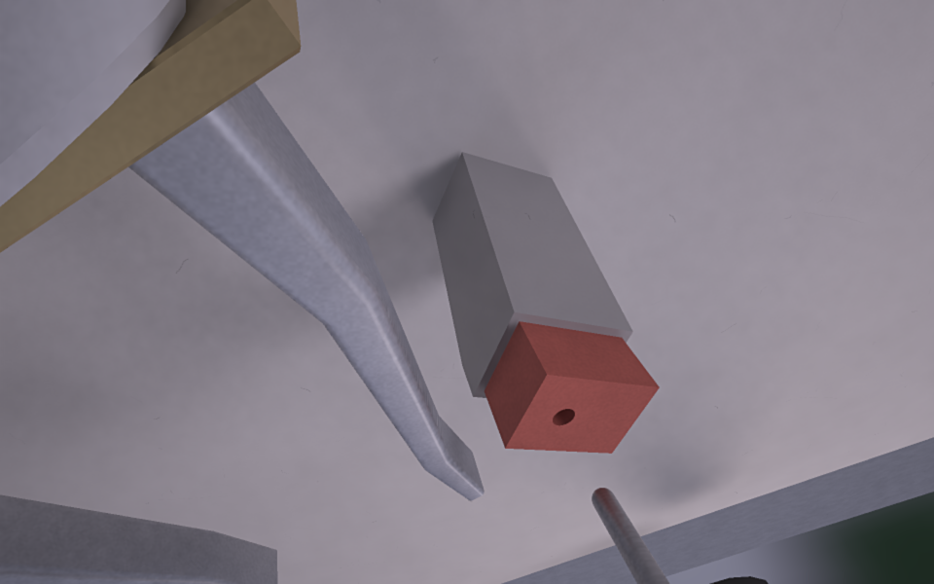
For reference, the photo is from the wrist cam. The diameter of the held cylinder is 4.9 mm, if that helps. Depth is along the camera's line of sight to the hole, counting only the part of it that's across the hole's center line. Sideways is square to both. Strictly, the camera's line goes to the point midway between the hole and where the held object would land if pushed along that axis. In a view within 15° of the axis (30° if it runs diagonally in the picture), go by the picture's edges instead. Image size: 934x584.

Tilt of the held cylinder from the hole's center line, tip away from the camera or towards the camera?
away
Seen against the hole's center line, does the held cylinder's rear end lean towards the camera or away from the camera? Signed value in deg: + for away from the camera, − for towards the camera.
-14
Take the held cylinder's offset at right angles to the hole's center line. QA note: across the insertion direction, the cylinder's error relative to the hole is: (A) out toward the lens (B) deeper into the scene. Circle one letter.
B
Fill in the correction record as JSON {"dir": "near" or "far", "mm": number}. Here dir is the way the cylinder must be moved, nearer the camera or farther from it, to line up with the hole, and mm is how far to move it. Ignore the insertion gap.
{"dir": "near", "mm": 7.7}
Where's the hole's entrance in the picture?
[563, 417]
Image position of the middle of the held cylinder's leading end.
[598, 491]
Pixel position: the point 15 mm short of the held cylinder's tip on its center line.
[633, 549]
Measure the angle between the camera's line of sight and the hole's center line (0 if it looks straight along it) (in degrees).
55
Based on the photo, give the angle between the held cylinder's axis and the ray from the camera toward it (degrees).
49
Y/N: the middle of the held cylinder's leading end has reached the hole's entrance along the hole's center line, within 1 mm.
no
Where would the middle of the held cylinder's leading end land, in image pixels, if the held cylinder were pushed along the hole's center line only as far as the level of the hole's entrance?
[570, 436]
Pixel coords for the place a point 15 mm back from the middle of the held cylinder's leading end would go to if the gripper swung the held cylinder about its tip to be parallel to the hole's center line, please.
[634, 561]
